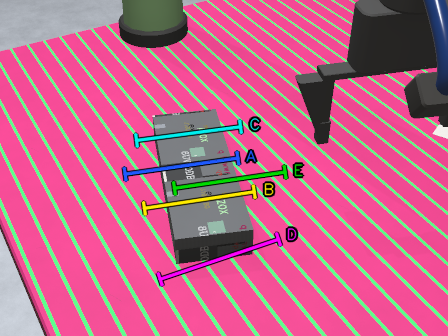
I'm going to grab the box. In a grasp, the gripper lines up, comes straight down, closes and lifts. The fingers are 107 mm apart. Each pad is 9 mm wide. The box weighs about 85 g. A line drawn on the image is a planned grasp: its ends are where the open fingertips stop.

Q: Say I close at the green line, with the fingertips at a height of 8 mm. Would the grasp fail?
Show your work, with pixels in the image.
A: Open fingertips: (174, 188) and (285, 172)
Way in: a finger hits the box at (171, 167).
Answer: Yes.
